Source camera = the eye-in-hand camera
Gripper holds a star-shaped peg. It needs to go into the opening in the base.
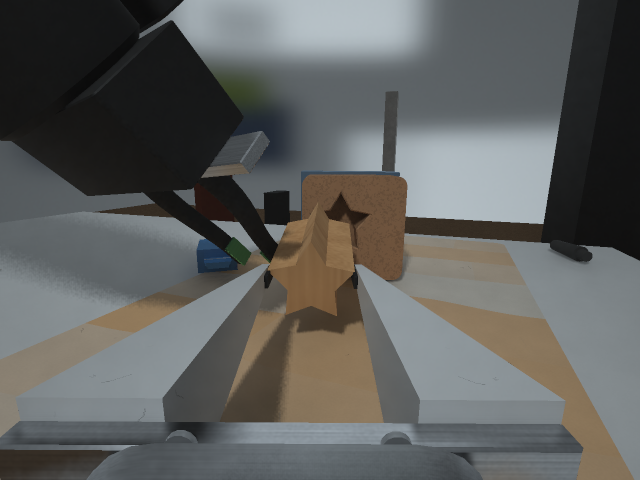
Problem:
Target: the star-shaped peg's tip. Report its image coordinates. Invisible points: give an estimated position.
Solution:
(318, 232)

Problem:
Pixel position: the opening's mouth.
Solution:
(340, 224)

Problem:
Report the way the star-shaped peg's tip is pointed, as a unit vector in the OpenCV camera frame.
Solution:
[0.03, -0.36, 0.93]

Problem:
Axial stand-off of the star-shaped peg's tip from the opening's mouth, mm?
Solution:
Unclear when looking along the axis: probably 21 to 49 mm. A side view would help.

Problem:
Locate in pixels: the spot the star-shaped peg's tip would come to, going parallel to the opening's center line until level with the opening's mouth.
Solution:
(318, 225)

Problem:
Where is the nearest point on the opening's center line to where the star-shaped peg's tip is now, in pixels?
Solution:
(343, 230)

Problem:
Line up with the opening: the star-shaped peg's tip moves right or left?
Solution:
right

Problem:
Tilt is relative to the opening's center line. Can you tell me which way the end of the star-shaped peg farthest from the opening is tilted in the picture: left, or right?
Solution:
Left

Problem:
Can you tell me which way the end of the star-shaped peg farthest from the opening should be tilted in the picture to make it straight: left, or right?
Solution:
Right

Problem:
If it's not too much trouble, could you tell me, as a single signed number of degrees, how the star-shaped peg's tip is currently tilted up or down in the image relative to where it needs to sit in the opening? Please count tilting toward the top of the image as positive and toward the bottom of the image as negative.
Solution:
+7.7°

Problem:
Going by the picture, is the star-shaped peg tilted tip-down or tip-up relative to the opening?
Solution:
tip-up
